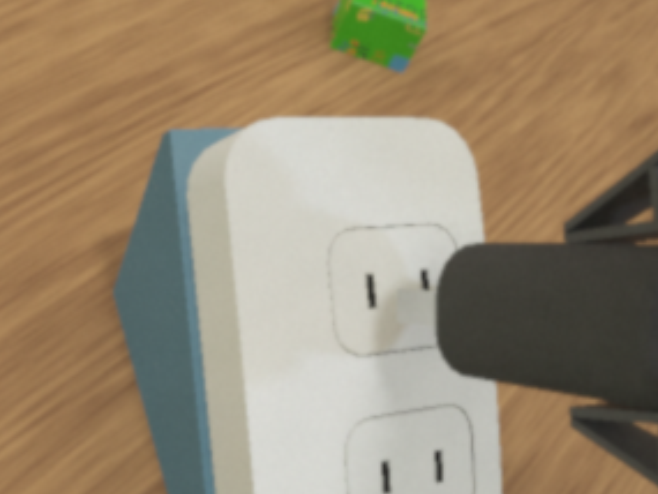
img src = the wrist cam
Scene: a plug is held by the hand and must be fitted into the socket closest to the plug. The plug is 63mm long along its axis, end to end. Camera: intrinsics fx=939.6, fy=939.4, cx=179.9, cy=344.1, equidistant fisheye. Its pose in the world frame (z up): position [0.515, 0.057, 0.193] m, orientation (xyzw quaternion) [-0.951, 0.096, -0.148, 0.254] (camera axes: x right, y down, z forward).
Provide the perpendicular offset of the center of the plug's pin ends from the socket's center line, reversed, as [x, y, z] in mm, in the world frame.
[-3.6, 3.1, 1.9]
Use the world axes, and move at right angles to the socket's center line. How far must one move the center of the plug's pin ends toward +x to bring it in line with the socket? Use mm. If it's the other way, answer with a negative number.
-3.6
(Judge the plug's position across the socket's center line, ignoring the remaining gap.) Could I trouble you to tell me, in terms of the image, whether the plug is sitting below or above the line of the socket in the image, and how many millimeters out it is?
Below, 3.5 mm
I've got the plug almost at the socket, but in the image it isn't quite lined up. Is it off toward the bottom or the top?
bottom
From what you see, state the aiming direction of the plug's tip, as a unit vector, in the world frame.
[-0.08, 0.59, -0.80]
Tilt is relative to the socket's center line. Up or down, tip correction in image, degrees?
Down 5°
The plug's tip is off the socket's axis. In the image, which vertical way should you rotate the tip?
Down
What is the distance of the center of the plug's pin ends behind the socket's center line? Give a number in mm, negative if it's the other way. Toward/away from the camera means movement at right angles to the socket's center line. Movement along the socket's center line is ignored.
+3.7
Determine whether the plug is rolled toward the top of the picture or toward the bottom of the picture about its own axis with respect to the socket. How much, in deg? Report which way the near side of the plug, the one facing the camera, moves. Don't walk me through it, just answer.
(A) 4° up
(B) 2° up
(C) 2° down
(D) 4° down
A
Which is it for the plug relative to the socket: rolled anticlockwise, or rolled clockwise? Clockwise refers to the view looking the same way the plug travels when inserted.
Clockwise
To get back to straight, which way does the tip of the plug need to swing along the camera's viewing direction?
Away from the camera
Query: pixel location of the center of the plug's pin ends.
(424, 305)
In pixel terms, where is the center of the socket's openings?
(398, 288)
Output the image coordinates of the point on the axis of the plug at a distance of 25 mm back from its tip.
(514, 312)
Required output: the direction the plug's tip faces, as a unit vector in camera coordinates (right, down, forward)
[-0.41, -0.09, 0.91]
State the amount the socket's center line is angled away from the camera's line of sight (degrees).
33°
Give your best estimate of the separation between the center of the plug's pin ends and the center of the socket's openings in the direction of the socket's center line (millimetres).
3.2 mm
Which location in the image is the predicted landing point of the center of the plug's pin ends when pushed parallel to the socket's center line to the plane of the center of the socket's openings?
(415, 305)
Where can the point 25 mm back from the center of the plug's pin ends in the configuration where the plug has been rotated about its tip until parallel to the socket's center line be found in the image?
(505, 301)
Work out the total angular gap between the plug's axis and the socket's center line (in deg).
7°
